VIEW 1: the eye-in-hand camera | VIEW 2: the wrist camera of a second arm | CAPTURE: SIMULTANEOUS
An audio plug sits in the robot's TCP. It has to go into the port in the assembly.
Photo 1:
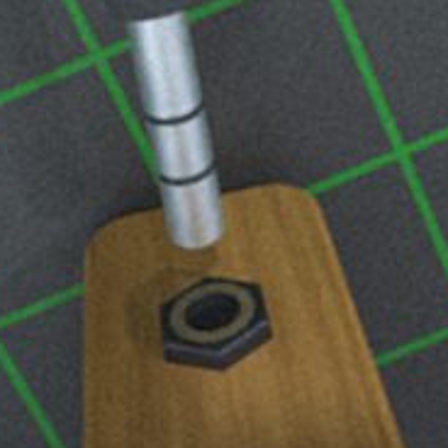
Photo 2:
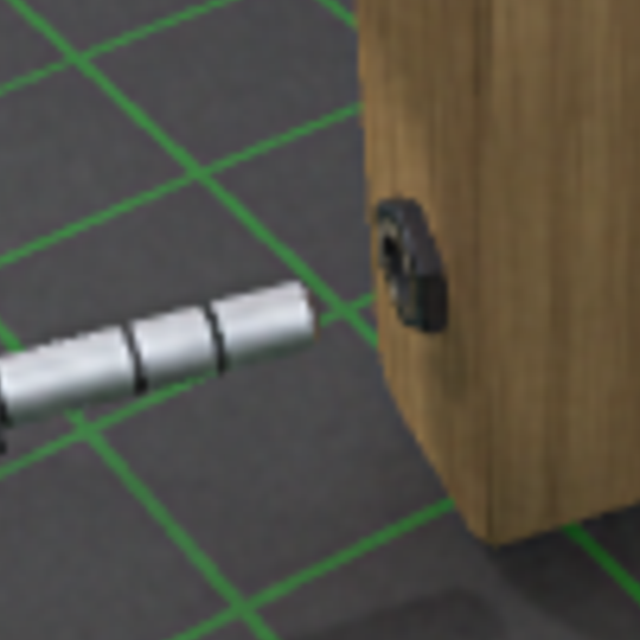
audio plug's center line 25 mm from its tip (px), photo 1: [160, 40]
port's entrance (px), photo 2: [398, 268]
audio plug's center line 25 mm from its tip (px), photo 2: [44, 382]
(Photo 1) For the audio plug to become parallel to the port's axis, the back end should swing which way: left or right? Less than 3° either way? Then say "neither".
neither
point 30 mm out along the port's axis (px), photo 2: [79, 361]
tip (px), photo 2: [312, 313]
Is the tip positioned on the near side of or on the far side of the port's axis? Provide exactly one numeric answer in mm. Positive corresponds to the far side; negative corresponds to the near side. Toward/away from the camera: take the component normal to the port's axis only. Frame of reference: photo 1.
2.6
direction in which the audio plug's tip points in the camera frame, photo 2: [0.92, -0.29, 0.27]
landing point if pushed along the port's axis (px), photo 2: [398, 289]
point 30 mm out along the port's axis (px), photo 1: [159, 78]
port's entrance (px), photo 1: [212, 311]
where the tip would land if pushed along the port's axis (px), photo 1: [212, 296]
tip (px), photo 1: [198, 235]
